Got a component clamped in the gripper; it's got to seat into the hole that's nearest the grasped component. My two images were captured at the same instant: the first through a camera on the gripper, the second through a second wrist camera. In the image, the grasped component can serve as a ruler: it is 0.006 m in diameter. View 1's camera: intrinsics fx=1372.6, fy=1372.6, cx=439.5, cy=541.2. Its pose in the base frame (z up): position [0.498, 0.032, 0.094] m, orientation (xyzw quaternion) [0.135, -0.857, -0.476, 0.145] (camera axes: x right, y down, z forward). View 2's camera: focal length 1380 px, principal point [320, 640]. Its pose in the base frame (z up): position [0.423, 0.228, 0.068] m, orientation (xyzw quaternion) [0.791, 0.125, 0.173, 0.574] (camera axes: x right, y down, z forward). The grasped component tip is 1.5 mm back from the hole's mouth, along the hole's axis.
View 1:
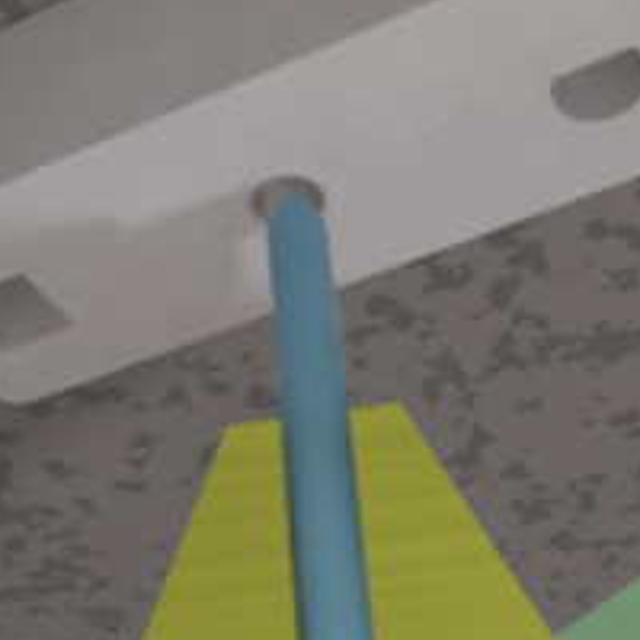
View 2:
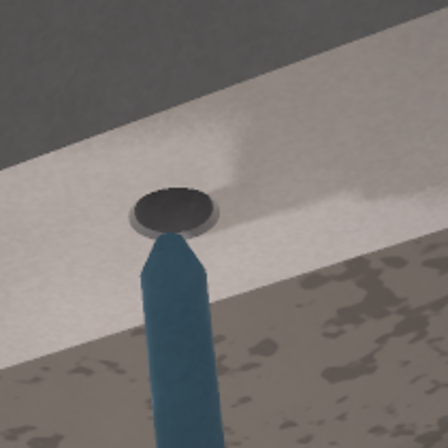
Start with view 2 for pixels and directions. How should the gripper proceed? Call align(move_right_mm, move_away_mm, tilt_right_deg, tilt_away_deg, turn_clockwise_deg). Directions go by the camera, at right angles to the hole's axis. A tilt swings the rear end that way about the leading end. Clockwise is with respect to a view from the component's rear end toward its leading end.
align(0.7, -1.6, 1, -1, 0)
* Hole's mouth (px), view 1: [287, 206]
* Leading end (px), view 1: [294, 204]
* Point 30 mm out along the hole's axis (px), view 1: [309, 454]
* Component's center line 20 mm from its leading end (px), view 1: [311, 364]
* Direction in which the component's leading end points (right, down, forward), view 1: [-0.13, -0.85, 0.51]
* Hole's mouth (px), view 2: [174, 215]
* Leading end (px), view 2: [169, 240]
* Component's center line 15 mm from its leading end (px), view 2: [184, 389]
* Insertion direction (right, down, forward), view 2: [-0.13, -0.95, 0.28]
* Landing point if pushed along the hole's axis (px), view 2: [168, 226]
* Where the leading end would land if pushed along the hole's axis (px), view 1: [293, 193]
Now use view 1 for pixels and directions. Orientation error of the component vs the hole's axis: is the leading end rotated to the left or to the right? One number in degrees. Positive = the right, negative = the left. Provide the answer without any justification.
-1
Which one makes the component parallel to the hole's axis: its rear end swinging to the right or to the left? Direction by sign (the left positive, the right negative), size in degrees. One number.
1
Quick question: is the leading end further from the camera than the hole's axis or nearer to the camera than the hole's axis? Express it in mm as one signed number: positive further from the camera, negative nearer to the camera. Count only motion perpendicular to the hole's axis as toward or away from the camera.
-1.7
